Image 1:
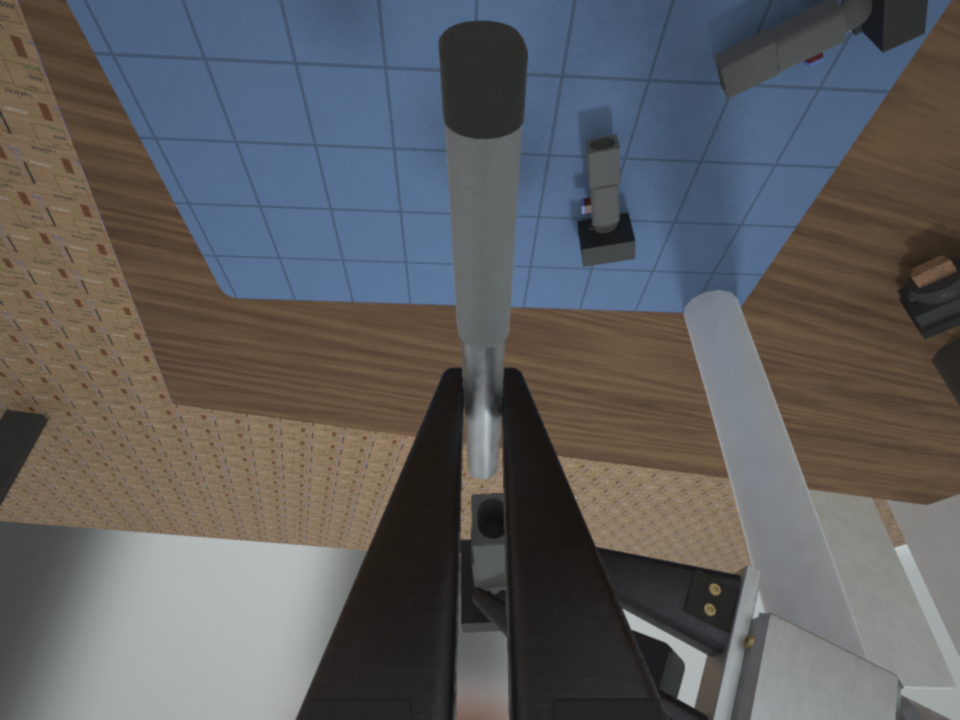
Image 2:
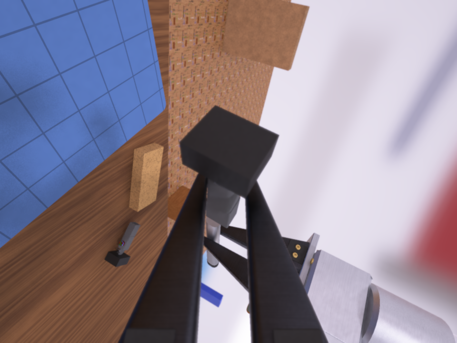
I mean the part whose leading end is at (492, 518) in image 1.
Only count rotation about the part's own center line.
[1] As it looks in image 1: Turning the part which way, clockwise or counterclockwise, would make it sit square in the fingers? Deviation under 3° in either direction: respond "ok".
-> Clockwise

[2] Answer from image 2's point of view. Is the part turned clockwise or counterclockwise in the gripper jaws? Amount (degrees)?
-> Clockwise, 30°

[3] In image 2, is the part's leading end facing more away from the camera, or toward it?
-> Away

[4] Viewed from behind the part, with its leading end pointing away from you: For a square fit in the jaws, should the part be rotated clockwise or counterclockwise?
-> Counterclockwise
